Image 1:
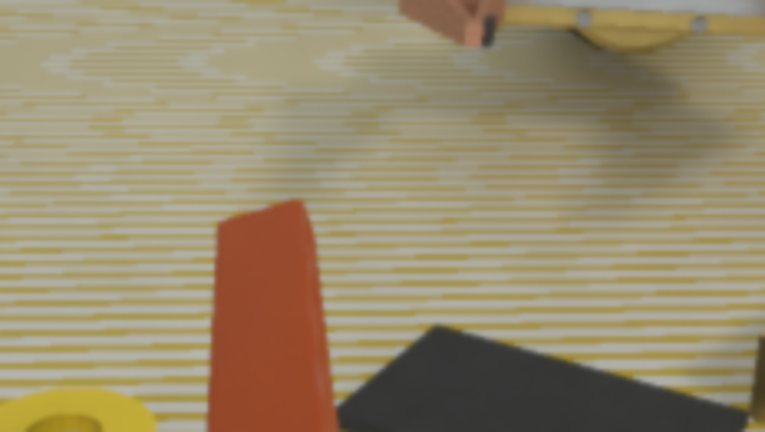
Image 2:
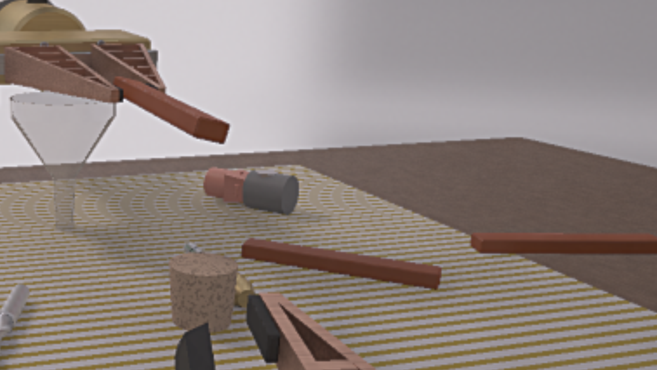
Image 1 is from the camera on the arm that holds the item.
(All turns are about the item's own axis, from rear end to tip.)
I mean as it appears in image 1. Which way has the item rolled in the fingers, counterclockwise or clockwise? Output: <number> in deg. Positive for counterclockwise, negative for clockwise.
15

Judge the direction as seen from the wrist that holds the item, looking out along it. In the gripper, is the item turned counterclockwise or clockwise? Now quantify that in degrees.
counterclockwise, 15 degrees
